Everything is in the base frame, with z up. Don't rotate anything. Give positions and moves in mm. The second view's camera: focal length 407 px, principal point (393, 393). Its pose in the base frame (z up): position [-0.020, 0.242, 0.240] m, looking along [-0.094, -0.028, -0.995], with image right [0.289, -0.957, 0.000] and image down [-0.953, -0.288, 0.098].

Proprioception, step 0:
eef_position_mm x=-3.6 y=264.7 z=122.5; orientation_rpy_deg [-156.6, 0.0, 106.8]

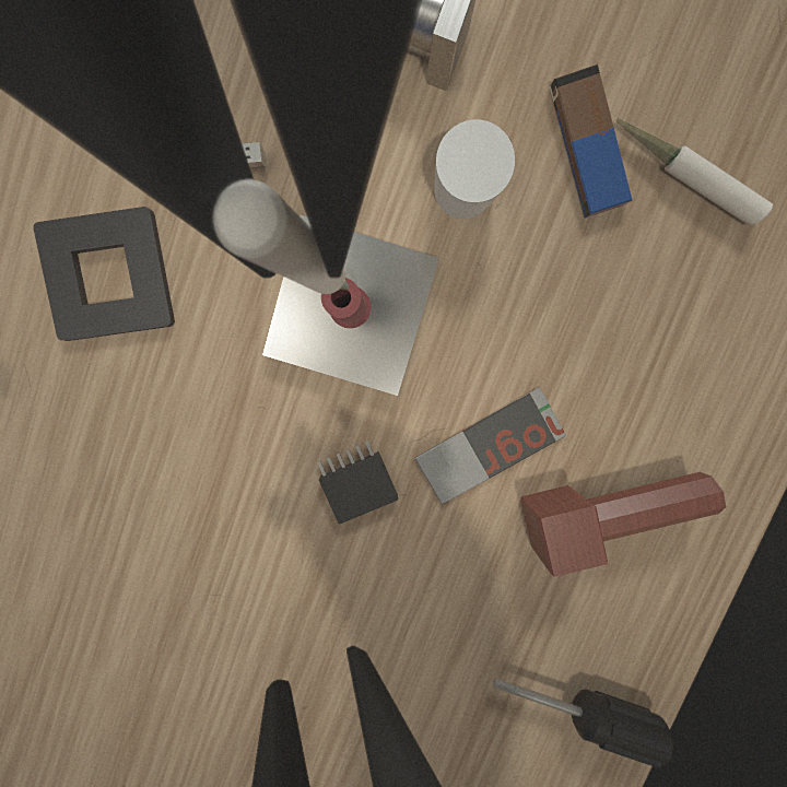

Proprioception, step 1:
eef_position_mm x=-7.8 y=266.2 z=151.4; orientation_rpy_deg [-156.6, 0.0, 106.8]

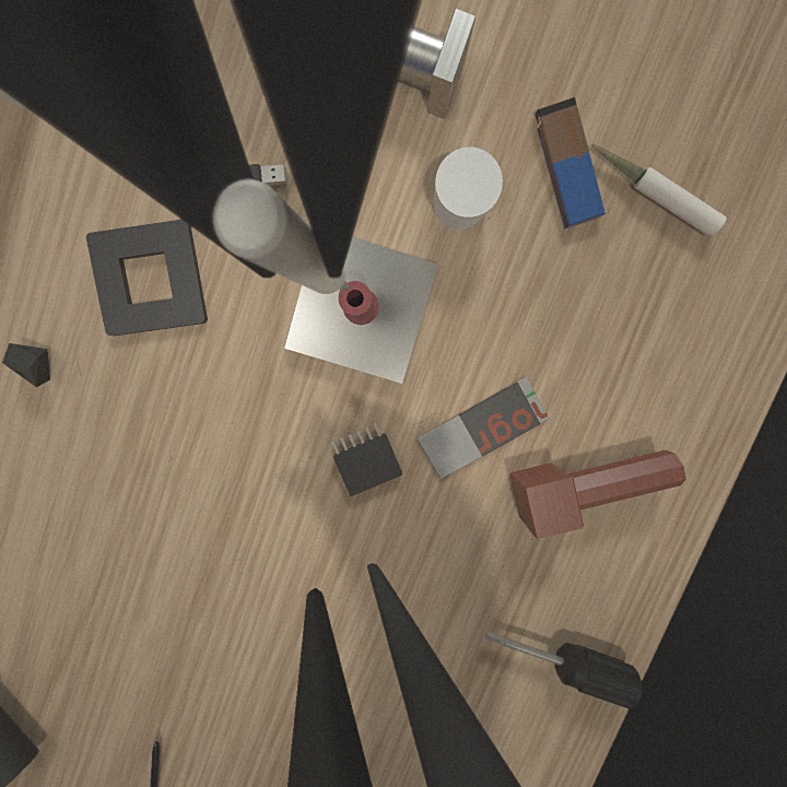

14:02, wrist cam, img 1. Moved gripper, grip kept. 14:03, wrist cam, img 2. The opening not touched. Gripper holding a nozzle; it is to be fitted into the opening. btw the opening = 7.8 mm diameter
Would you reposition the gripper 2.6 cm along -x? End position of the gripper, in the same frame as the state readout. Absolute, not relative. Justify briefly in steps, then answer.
Now at x=-7.8 y=266.2 z=151.4
Move by x=-26.0 y=0.0 z=0.0
x: -7.8 - 26.0 = -33.8
y: 266.2 + 0.0 = 266.2
z: 151.4 + 0.0 = 151.4
Answer: x=-33.8 y=266.2 z=151.4
